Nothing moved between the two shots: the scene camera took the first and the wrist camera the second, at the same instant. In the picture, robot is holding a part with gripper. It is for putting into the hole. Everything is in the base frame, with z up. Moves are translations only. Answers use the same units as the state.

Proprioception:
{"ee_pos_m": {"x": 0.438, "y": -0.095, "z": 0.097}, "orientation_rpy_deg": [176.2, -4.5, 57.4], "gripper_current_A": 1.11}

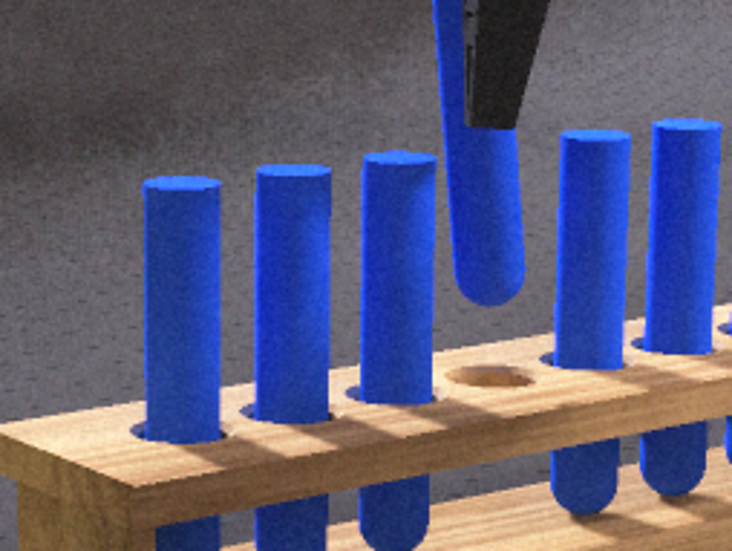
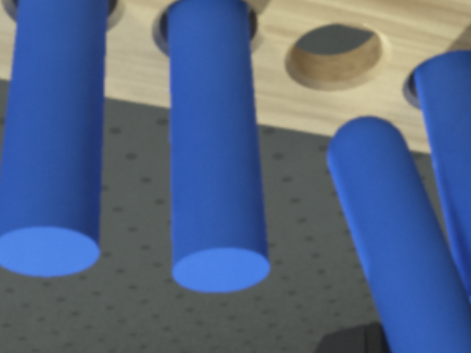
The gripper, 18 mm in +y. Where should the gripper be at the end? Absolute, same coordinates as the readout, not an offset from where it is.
{"x": 0.438, "y": -0.077, "z": 0.097}
